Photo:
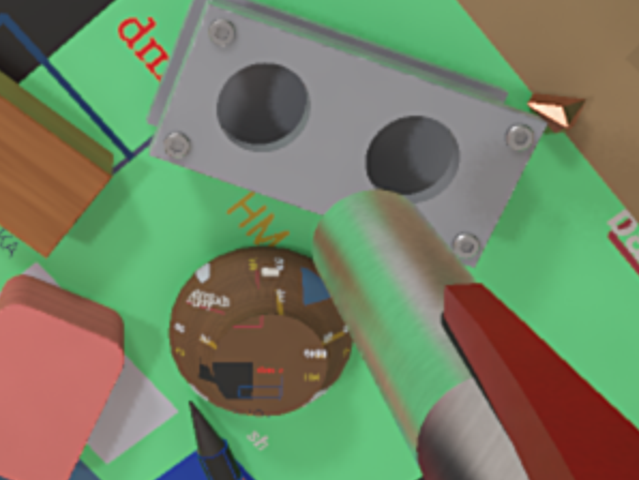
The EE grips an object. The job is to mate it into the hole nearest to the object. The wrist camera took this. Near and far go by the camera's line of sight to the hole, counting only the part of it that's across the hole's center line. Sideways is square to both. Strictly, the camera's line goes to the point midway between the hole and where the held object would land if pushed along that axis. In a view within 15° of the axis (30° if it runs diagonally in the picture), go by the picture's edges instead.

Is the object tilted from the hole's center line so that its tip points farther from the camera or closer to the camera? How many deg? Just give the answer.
closer, 3°

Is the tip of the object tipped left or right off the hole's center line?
left

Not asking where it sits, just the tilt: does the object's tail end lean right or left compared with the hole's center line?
right

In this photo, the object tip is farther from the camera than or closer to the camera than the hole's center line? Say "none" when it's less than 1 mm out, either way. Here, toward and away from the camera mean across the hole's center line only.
farther
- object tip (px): (370, 244)
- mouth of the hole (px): (263, 108)
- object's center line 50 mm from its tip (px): (459, 381)
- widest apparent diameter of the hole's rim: 95 px
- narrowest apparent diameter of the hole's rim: 88 px
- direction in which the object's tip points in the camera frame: [0.01, -0.32, 0.95]
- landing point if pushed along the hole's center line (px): (303, 122)
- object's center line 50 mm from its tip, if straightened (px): (441, 372)
